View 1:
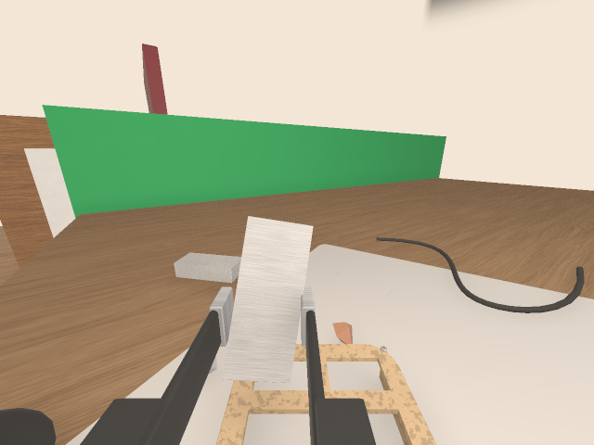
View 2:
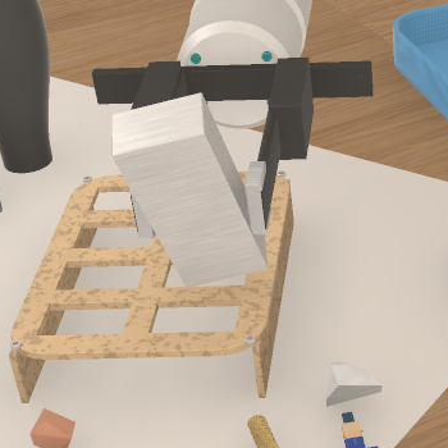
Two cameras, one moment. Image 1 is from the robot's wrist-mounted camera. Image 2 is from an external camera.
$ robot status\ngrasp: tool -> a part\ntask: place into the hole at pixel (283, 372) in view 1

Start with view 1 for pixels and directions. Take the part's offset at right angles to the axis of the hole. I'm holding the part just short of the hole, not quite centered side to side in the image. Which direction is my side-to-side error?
Leftward.
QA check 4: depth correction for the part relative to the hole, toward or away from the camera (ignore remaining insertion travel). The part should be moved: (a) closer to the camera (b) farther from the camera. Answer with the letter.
b
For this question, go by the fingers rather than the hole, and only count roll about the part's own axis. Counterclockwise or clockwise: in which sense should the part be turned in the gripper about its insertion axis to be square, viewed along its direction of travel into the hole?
Clockwise
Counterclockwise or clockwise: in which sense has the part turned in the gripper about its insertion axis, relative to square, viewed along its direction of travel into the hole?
Counterclockwise
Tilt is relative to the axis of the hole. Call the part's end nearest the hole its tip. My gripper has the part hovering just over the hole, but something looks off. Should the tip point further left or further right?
Further right.
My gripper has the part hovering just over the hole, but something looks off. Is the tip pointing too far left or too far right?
Too far left.
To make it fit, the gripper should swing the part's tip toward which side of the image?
Right
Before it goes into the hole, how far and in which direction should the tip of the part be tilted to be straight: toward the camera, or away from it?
18° away from the camera
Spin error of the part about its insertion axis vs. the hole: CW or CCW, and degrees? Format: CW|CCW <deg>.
CCW 7
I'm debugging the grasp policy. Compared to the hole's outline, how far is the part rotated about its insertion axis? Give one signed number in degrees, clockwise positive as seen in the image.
-7°
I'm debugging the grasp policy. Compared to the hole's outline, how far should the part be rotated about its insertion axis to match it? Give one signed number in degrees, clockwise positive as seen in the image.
7°
